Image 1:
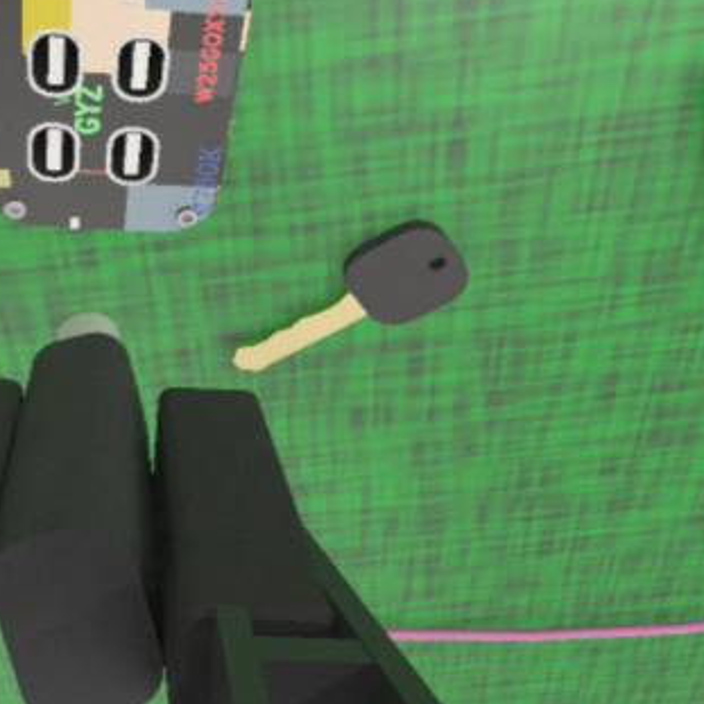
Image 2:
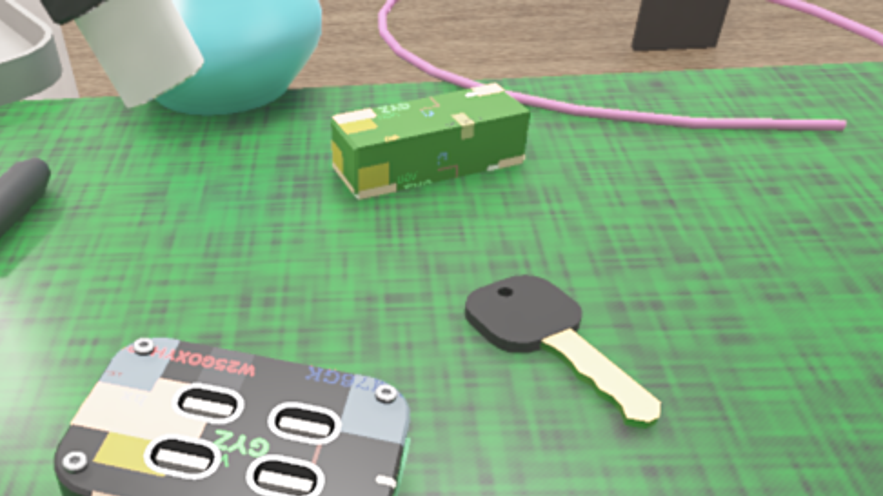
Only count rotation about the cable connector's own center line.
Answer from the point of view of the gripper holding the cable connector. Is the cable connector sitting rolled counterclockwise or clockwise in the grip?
counterclockwise
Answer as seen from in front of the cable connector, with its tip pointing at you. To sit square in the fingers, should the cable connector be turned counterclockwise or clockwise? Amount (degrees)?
counterclockwise, 18°
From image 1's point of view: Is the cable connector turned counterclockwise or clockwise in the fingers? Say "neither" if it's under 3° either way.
counterclockwise
